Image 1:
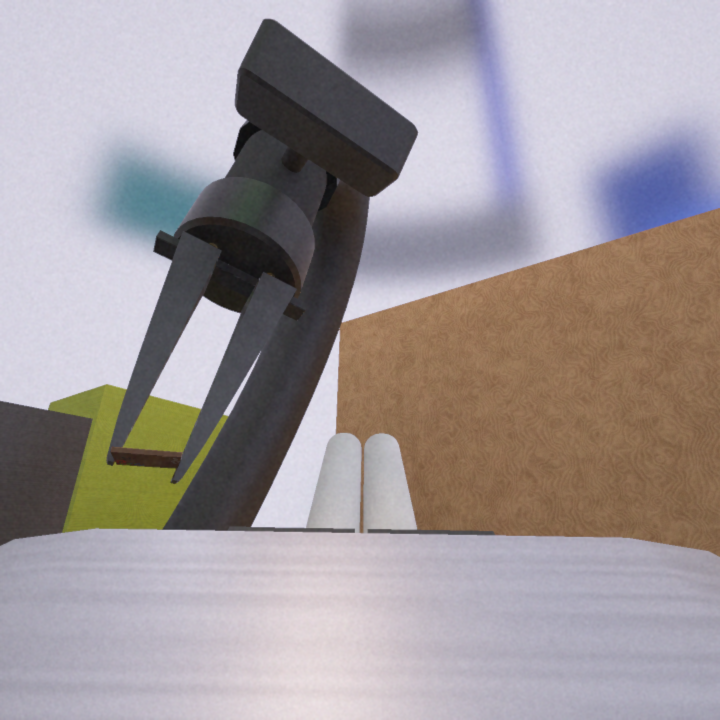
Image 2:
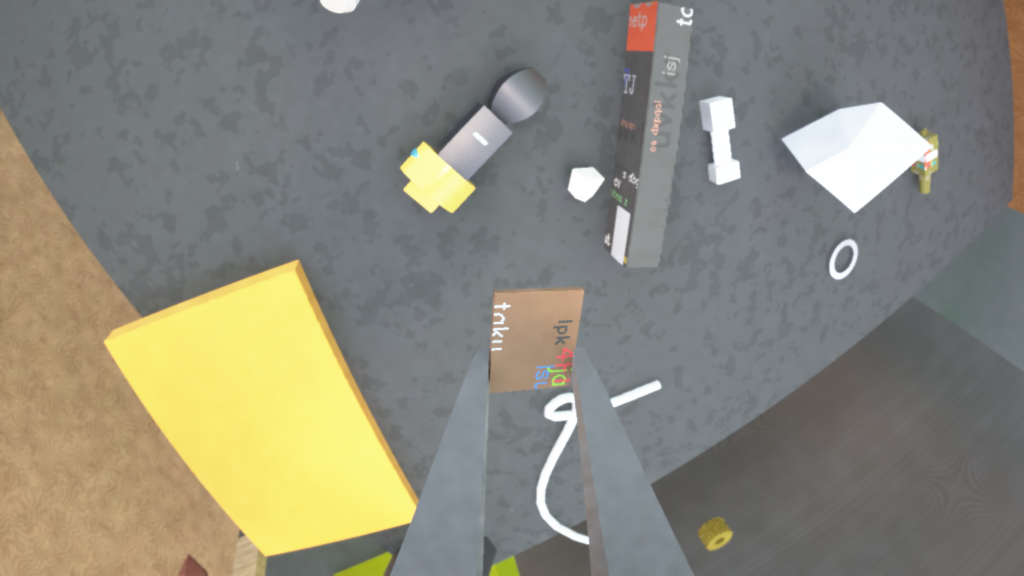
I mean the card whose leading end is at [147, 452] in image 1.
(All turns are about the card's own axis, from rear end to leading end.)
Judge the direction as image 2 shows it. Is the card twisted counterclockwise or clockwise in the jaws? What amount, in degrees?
Counterclockwise, 13°
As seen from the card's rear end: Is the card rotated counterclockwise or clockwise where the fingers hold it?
Clockwise
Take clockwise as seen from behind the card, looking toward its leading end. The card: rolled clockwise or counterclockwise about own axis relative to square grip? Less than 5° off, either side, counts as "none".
Clockwise
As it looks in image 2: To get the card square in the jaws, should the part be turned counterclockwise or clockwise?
Clockwise
